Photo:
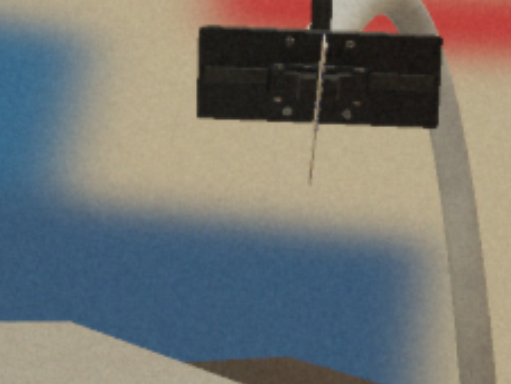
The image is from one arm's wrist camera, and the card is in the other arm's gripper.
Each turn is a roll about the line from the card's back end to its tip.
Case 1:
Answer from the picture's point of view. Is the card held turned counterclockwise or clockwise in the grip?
clockwise
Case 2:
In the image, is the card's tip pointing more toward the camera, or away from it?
toward
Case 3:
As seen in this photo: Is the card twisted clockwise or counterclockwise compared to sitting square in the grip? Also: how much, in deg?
clockwise, 4°
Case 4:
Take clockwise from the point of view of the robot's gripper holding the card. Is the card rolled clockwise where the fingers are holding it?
no
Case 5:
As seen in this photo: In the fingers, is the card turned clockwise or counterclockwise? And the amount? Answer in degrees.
clockwise, 4°
